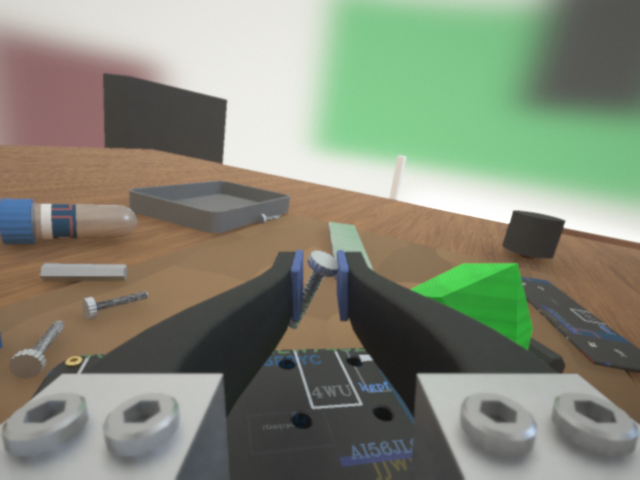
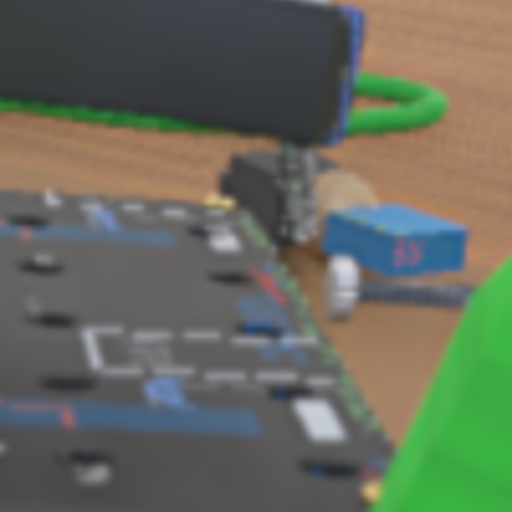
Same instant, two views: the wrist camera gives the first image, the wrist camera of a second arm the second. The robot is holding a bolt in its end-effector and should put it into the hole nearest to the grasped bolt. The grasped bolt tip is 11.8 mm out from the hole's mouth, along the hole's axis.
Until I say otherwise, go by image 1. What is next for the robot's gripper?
Tilt the bolt's top 16° left and 8° farther from the camera, pivoting on its leading end. Shift the bolt 3.7 mm closer to the camera. Then push it straight in.
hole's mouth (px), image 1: [287, 363]
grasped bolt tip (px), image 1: [291, 325]
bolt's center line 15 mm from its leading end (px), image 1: [310, 289]
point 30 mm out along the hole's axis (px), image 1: [299, 278]
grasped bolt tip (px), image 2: [301, 231]
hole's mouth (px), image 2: [258, 330]
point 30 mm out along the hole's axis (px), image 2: [284, 62]
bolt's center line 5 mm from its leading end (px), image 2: [298, 190]
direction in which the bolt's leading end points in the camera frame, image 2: [0.07, 0.78, 0.62]
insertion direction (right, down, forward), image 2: [-0.09, 0.92, 0.39]
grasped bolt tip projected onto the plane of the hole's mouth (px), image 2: [291, 333]
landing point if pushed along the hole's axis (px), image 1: [287, 356]

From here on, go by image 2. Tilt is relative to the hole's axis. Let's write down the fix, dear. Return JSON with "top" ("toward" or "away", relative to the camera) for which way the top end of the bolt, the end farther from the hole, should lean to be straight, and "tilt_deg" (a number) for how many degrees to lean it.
{"top": "away", "tilt_deg": 15}
